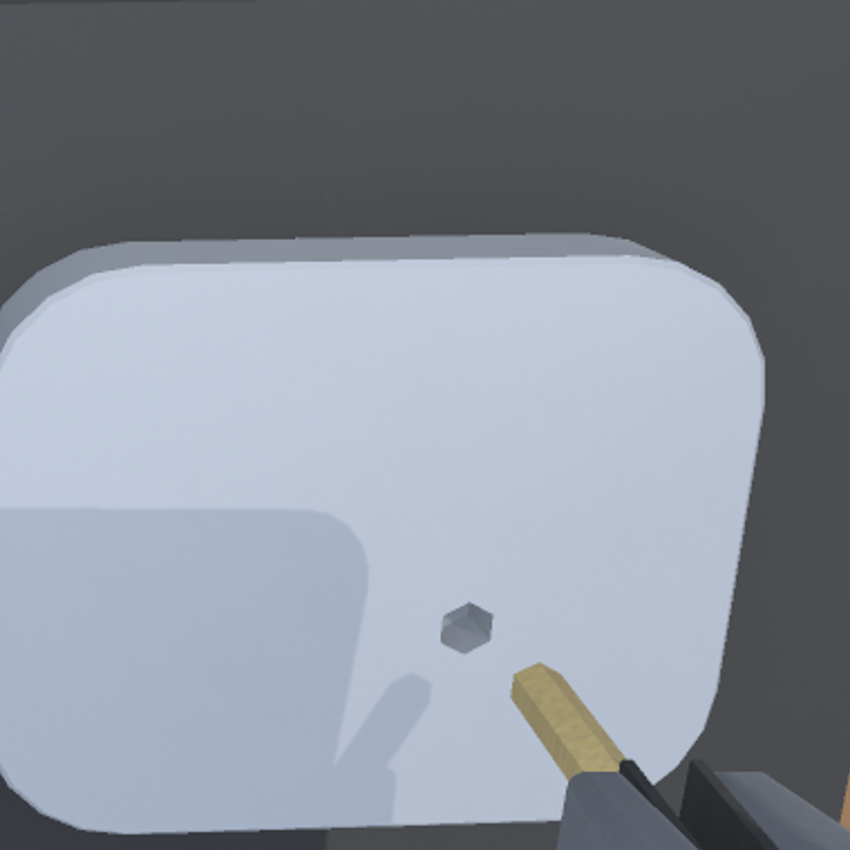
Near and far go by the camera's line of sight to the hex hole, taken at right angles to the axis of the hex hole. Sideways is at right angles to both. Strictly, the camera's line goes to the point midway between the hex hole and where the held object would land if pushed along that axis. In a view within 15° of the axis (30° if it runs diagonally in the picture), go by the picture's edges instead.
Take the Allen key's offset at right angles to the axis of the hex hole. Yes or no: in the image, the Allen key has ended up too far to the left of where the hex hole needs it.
No
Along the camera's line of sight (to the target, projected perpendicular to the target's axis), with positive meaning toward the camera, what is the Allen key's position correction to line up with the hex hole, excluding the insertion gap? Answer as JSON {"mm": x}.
{"mm": -1.7}
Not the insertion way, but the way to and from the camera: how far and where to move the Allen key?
1.7 mm farther from the camera
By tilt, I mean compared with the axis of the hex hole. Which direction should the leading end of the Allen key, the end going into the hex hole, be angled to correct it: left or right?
left
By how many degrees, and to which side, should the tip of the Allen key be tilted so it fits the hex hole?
3° to the left
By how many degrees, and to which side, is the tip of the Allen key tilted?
3° to the right
